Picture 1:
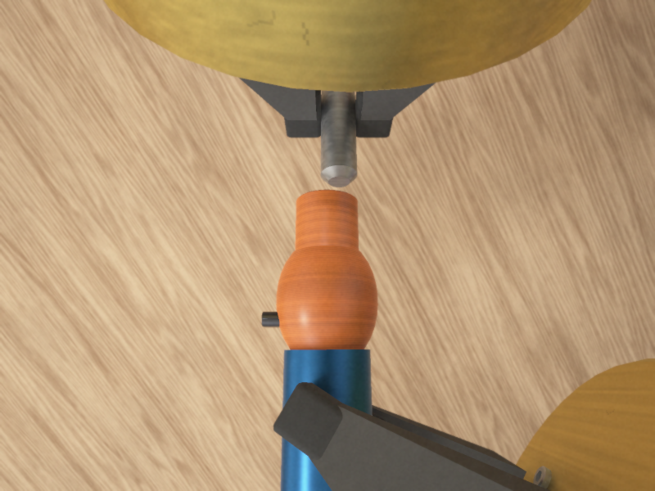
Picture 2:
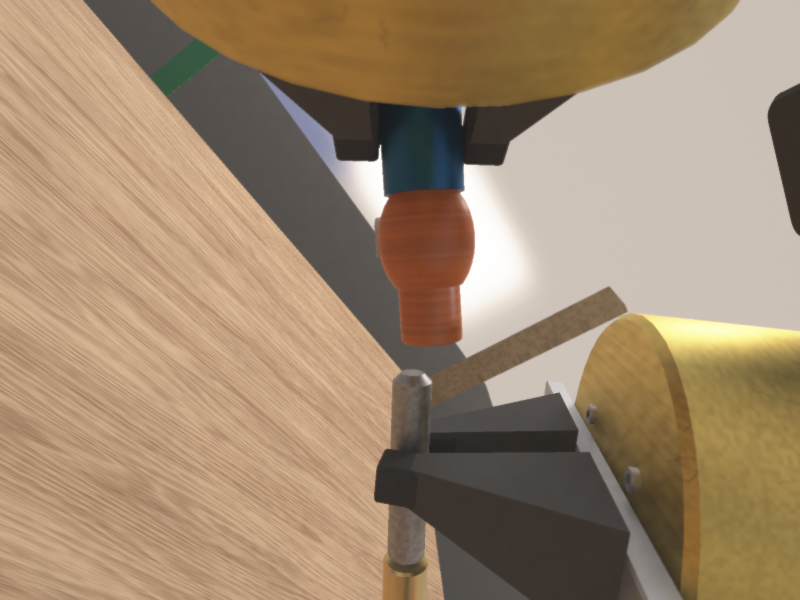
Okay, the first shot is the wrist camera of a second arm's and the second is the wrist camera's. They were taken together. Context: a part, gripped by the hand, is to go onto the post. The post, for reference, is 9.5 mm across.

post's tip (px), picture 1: [339, 182]
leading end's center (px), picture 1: [326, 201]
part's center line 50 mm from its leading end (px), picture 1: [327, 428]
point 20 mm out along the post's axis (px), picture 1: [339, 256]
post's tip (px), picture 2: [412, 372]
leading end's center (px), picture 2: [432, 339]
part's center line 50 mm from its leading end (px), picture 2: [420, 121]
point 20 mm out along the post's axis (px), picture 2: [415, 289]
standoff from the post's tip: 7.7 mm
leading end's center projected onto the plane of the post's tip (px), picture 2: [430, 370]
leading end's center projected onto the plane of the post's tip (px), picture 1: [327, 173]
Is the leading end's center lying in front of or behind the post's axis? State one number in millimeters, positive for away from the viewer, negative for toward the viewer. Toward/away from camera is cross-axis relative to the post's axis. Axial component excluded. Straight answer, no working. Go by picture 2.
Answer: 2.5
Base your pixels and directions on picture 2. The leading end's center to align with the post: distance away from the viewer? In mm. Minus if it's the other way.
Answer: -2.5
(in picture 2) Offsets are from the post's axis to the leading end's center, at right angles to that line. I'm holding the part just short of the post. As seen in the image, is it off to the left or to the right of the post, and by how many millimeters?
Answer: To the right, 4.3 mm
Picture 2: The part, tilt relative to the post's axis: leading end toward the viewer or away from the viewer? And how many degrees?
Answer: 0 deg
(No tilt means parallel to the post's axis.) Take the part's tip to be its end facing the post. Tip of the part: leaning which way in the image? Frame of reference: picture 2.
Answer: Right
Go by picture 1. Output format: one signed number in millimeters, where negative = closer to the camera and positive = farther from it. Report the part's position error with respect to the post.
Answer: -4.1
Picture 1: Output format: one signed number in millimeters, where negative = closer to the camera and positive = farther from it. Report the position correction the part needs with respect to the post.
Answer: 4.1
